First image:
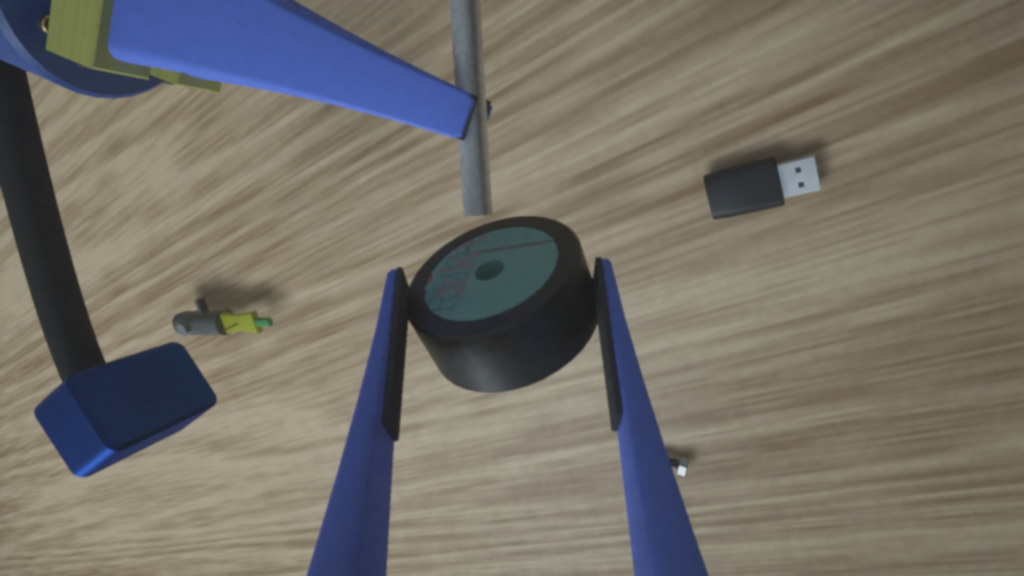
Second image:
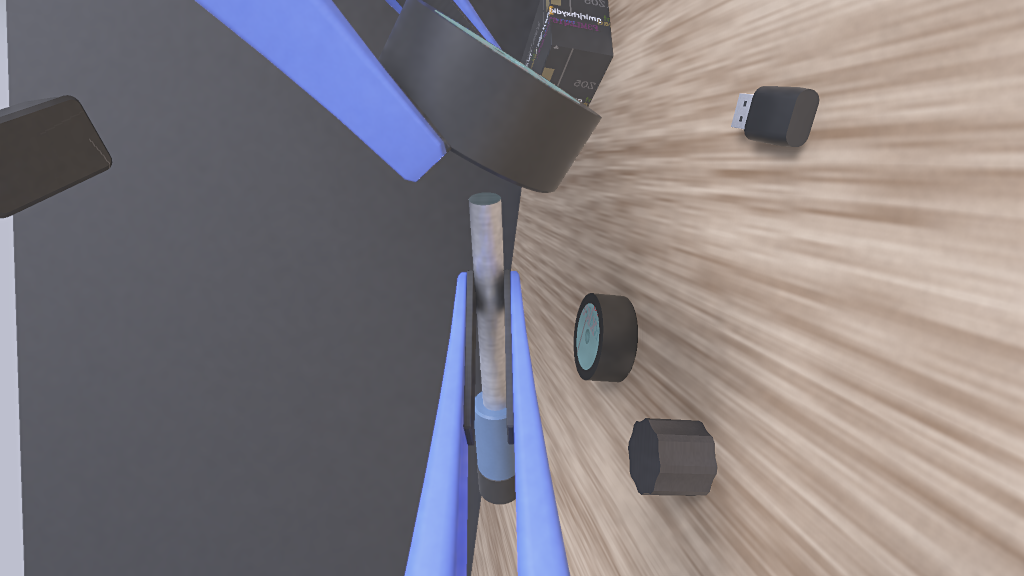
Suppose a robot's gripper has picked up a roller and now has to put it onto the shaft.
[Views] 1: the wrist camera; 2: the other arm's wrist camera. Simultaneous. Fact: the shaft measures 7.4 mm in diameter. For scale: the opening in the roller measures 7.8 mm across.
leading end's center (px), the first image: [489, 269]
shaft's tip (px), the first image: [477, 215]
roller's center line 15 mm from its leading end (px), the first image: [509, 313]
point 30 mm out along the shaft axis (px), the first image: [485, 332]
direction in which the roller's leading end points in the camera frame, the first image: [-0.33, -0.74, -0.59]
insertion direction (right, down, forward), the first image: [-0.05, -0.99, -0.15]
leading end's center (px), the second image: [465, 136]
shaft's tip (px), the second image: [484, 198]
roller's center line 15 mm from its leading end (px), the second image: [500, 74]
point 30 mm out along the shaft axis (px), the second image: [477, 59]
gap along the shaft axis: 13.3 mm
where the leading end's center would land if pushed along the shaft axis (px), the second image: [469, 193]
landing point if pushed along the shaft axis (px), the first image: [486, 215]
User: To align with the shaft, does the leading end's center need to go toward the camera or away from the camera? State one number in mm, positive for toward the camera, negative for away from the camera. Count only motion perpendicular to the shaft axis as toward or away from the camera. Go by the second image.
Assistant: 3.8
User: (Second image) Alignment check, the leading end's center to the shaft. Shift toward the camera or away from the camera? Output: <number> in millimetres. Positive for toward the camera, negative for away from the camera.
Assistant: 3.8
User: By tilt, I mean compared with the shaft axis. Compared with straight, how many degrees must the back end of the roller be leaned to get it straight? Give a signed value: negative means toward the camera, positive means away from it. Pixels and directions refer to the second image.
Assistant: -6°
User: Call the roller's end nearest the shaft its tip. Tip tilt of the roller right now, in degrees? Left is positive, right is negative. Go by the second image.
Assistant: +33°
